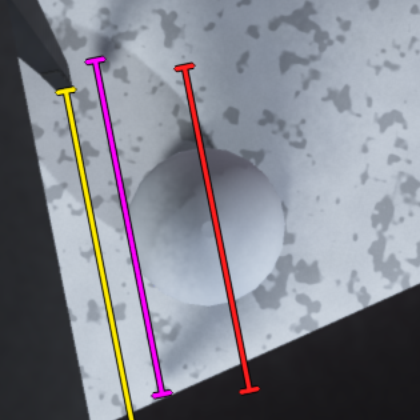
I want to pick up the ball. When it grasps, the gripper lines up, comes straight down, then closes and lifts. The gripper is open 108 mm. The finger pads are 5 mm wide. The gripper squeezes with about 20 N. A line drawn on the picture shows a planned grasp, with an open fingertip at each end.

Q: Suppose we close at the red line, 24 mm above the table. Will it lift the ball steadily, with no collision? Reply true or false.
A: true
